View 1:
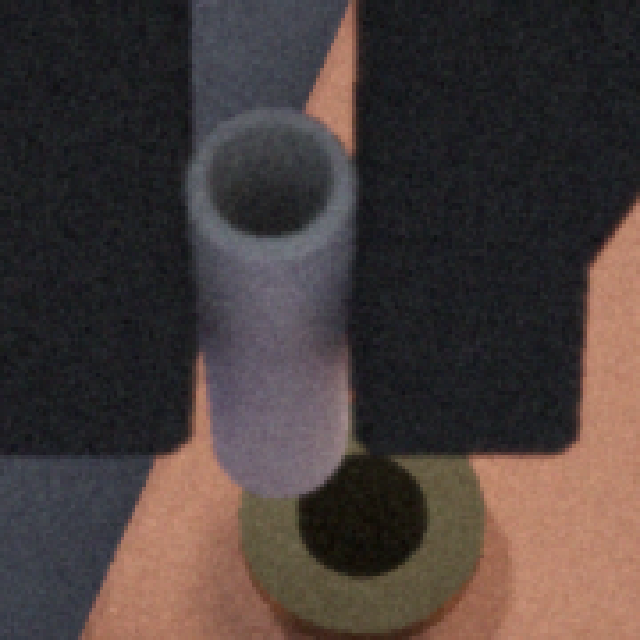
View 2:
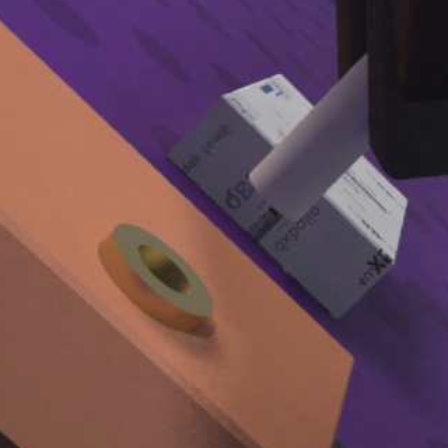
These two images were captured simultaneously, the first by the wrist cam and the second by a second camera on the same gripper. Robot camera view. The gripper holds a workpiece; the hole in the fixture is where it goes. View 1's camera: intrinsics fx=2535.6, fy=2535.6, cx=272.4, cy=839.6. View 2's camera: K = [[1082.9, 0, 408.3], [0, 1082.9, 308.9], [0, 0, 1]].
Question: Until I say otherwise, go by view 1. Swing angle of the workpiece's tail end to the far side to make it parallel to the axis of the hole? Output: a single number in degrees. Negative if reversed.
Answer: 0

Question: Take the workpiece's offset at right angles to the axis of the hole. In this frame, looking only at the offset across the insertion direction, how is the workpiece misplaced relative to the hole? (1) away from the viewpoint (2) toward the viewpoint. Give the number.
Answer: 2

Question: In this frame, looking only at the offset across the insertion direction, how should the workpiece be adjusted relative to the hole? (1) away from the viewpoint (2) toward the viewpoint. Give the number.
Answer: 1

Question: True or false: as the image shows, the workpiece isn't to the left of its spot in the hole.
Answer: False

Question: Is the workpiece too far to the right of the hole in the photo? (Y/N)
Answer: N
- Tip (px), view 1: (279, 434)
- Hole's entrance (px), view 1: (362, 515)
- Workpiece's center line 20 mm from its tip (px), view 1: (272, 235)
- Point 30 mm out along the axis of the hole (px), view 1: (375, 251)
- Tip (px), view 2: (273, 197)
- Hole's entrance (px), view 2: (165, 269)
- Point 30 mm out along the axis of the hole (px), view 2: (371, 55)
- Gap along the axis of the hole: 14 mm
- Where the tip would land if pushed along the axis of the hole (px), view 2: (176, 296)
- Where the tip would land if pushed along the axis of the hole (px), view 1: (282, 539)
